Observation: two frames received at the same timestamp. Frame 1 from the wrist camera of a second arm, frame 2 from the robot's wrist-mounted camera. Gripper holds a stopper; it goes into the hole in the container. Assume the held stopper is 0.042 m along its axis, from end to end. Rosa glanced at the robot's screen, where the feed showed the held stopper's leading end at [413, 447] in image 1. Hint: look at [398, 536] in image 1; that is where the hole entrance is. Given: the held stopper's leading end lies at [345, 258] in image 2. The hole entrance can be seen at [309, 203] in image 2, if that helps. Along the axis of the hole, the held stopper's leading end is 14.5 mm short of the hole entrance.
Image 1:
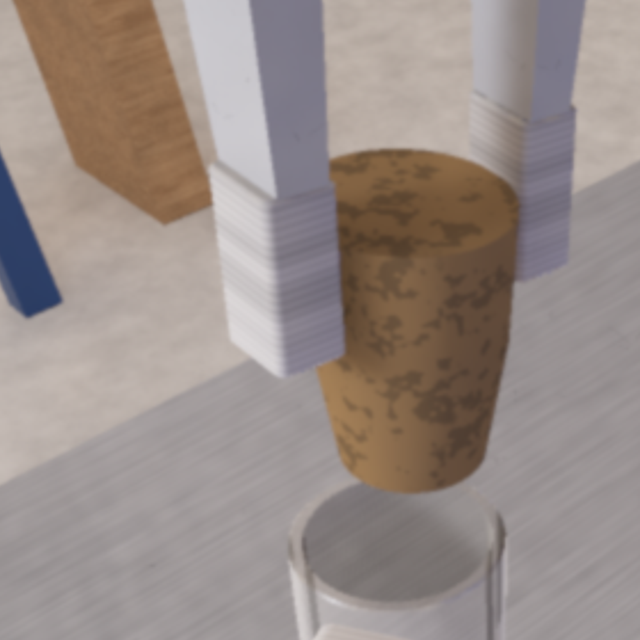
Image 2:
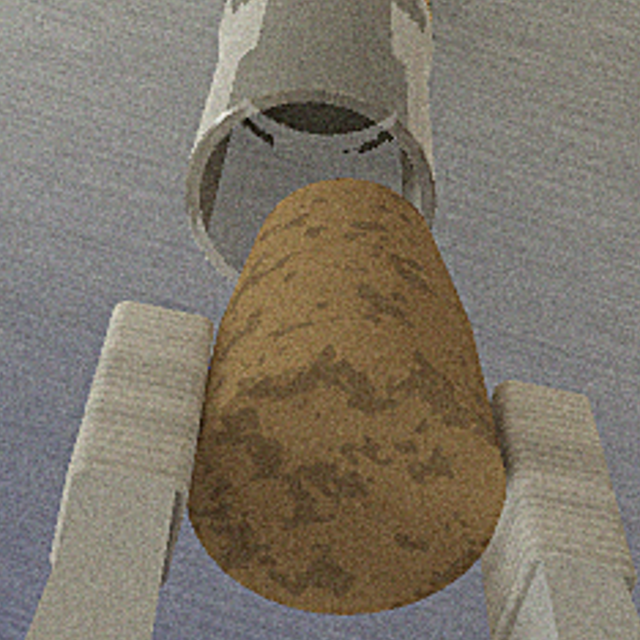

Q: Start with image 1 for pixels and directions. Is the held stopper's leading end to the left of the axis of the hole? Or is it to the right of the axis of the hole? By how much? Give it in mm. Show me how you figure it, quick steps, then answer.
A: Tip at [413, 447], hole at [398, 536]
Gap along the axis ≈ 14.5 mm
Pushed straight in, it lands at [417, 517]
Its miss has a component of 19.7 px right
Scale that way ≈ 6.58 px/mm
Offset = 19.7 / 6.58 = 3.0 mm
Answer: Right, 3.0 mm

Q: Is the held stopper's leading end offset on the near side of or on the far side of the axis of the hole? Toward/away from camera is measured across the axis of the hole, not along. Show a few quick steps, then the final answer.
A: Image 1: tip at [413, 447], hole at [398, 536]
Image 2: tip at [345, 258], hole at [309, 203]
Let g be the gap along the axis, d the offset away from image 1's camera, and s the offset to the right in image 1
s ≈ 3.0 mm
In image 1 it looks 13.3 mm out along the axis: 0.73 g + 0.68 d - 0.01 s = 13.3
In image 2 it looks 6.1 mm out along the axis: 0.47 g - 0.64 d + 0.61 s = 6.1
Solving: g = 14.5 mm, d = 4.0 mm
Answer: Far side

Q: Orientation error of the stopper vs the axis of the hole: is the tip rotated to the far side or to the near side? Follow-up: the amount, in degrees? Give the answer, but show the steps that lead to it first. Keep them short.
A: If it were straight, the stopper would be seen about 50° from end-on
It's seen about 51° from end-on
Its tail end leans 51 - 50 = 1° to the far side, so its tip points to the near side
Answer: Near side, 1°

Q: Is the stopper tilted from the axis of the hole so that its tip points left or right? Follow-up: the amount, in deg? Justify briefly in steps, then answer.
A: Tip at [413, 447]
30 mm back along its center line: [409, 278]
If it were straight, that would be at [404, 279]
The difference has a component of 4.9 px right
At about 7.5 px/mm, that's 4.9 / 7.5 = 0.7 mm
Its tail end leans asin(0.7 / 30) = 1° that way, so its tip points left
Answer: Left, 1°
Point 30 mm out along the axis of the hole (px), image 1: [388, 382]
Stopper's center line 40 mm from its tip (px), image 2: [345, 479]
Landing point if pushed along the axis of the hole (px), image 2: [347, 201]
